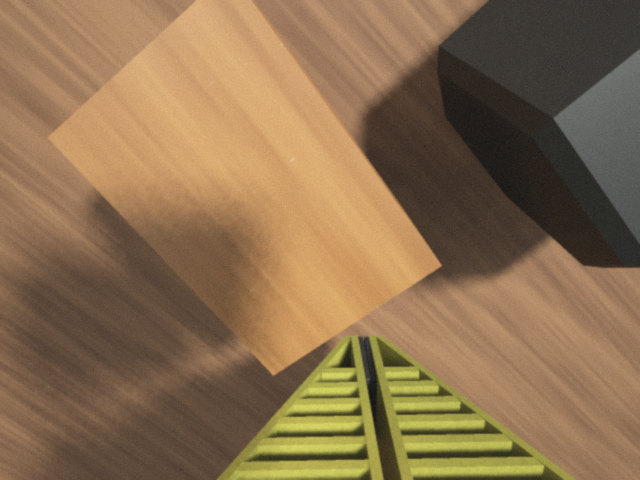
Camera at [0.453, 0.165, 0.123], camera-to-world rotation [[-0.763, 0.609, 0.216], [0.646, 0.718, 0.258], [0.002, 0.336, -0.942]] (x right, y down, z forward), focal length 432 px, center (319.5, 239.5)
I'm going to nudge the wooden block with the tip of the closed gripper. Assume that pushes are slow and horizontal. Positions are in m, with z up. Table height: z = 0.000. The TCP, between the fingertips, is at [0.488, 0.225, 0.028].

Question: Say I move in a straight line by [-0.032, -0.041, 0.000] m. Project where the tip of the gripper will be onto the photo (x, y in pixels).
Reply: [361, 166]

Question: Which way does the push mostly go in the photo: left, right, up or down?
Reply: up

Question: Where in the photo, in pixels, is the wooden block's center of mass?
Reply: [269, 177]

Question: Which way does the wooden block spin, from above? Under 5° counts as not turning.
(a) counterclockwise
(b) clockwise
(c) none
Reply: a
